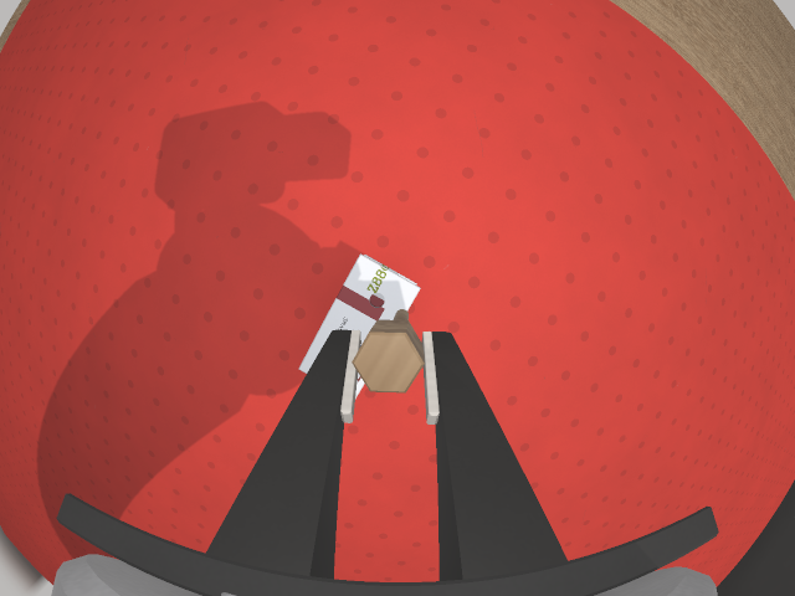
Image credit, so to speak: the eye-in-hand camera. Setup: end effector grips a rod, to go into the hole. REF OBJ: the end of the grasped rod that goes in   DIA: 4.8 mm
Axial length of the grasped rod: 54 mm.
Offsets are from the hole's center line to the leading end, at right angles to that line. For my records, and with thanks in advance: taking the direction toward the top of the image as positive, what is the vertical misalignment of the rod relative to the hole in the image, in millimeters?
-4.2 mm

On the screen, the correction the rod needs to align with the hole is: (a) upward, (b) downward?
(a) upward

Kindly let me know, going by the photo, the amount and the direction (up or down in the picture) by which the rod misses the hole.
Down, 4.2 mm

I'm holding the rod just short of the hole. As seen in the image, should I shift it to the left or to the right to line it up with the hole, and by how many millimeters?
To the left, 9.2 mm

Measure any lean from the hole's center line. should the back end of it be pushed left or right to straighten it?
right
